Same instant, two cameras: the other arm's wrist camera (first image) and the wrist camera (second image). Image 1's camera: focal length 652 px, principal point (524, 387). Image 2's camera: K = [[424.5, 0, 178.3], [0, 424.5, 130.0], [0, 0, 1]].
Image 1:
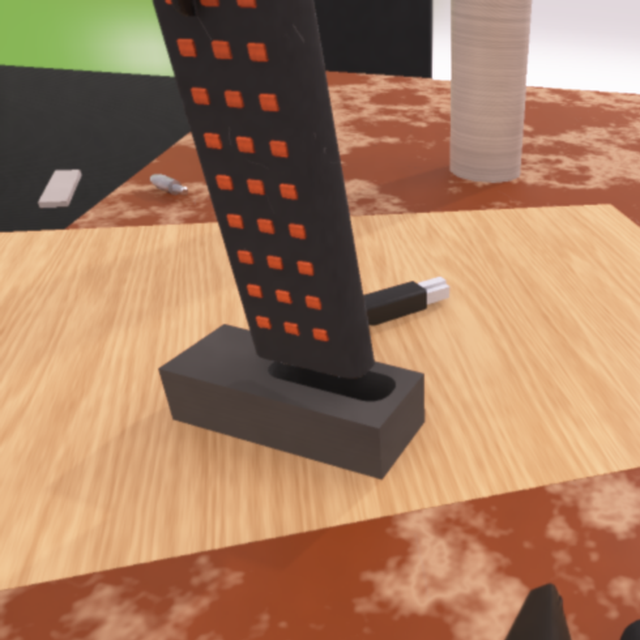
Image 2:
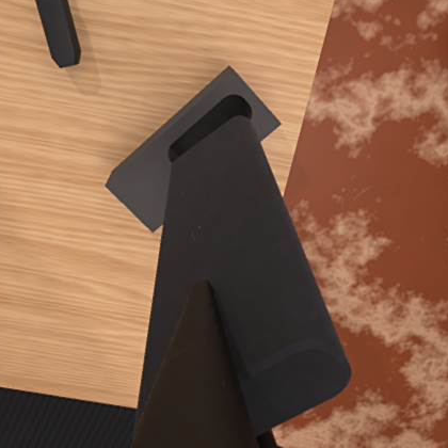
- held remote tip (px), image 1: (315, 359)
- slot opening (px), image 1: (331, 376)
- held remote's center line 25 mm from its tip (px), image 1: (301, 297)
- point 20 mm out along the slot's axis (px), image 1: (326, 330)
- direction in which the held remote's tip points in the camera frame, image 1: [0.01, 0.81, 0.59]
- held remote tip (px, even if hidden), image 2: (212, 149)
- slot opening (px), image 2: (209, 133)
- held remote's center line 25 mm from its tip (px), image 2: (214, 170)
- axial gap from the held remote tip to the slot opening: 10 mm
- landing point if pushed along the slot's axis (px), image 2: (211, 144)
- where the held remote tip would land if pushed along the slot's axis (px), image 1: (318, 381)
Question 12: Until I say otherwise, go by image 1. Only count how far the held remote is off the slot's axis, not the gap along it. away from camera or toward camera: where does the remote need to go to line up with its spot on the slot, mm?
away from camera, 2 mm
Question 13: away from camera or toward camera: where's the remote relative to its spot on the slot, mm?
toward camera, 2 mm
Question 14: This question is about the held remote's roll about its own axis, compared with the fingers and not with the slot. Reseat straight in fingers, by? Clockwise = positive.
+15.4°
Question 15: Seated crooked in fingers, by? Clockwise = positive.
-15.4°
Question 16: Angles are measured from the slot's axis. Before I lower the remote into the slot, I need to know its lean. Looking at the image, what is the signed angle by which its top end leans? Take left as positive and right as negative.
5.0°
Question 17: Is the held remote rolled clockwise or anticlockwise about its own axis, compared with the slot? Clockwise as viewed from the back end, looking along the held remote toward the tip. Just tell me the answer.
clockwise
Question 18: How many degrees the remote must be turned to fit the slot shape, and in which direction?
3.7° counterclockwise
